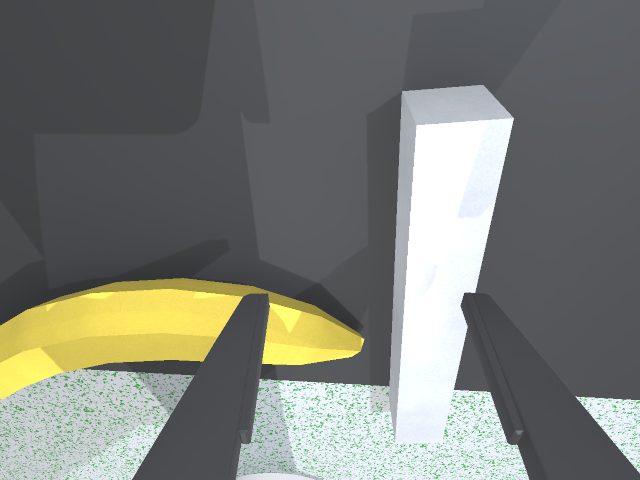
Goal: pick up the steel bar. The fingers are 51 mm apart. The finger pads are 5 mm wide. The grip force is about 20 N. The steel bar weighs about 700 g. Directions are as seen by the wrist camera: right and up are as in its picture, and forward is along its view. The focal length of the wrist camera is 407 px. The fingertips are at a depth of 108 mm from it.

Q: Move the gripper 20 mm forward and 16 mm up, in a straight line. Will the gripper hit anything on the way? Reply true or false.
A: true
